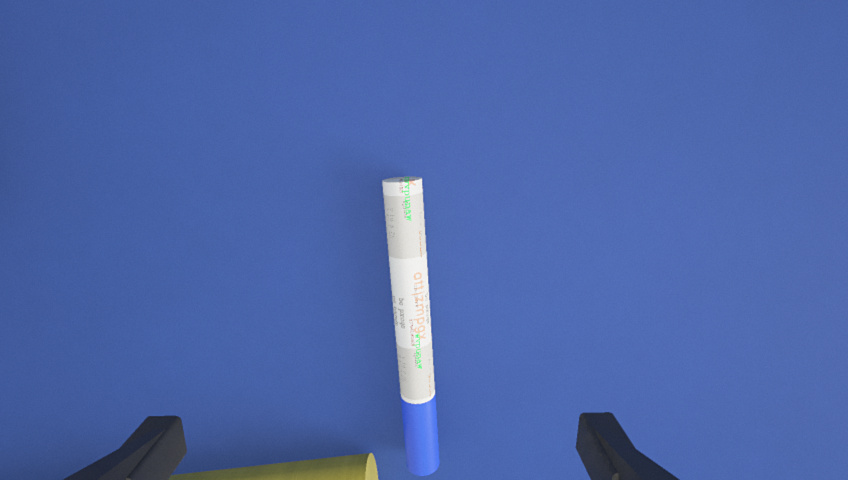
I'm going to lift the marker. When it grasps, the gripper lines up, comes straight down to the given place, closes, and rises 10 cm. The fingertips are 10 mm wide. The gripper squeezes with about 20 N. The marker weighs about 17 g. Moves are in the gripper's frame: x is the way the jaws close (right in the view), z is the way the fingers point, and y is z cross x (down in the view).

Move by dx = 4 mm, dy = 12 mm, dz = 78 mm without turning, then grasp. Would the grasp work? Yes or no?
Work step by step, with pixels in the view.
Open fingertips: [284, 337] and [522, 335]
Their height above the table: 4 mm
Way in: clear.
The fingers overlap it by 12 mm from their tips.
Width at the pads: 15 mm
Once gripped, the pads press on it head-on.
Weight: about 17 g
Center of mass: [413, 335], 2 mm horizontally from the middle of where it's gripped
The pads can hold that.
Answer: Yes
